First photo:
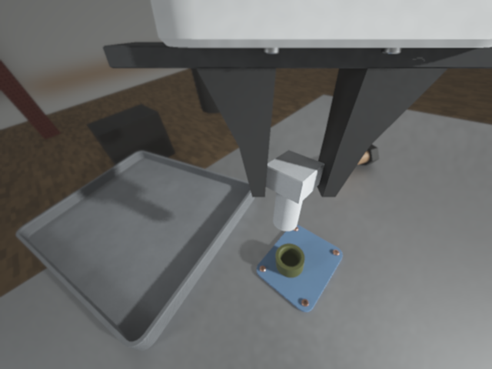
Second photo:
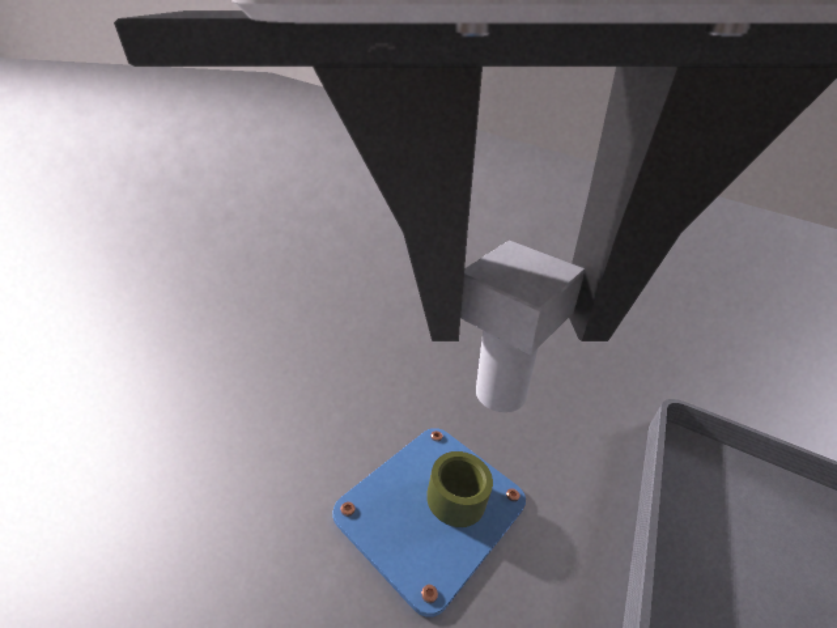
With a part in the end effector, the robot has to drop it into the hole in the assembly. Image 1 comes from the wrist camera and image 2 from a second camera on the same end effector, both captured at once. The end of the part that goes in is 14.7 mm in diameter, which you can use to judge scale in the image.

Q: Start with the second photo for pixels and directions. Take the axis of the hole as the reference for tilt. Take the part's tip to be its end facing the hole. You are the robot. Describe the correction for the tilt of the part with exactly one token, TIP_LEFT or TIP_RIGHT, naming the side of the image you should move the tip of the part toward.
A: TIP_LEFT
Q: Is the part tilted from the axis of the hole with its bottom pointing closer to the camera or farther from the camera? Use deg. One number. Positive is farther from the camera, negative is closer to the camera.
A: +7
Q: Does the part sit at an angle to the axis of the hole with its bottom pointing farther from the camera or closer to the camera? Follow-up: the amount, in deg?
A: Farther, 7°
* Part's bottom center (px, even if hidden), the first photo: (284, 223)
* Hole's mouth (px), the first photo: (290, 256)
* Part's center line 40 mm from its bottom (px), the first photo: (293, 170)
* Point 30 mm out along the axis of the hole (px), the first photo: (291, 233)
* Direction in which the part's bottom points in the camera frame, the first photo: [0.00, 0.79, 0.61]
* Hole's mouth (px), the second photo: (462, 476)
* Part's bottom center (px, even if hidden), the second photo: (500, 397)
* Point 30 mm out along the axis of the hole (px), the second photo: (478, 415)
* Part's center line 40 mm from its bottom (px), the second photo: (519, 284)
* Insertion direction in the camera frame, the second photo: [-0.12, 0.84, 0.54]
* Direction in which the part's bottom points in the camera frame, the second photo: [0.00, 0.79, 0.61]
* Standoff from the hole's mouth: 3.94 cm
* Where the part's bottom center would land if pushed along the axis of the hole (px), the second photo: (475, 480)
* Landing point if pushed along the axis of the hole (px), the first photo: (283, 254)
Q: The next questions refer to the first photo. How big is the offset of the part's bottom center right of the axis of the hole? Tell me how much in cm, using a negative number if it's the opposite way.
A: -0.46
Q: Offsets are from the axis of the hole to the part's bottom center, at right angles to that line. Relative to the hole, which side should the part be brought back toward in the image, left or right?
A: Right
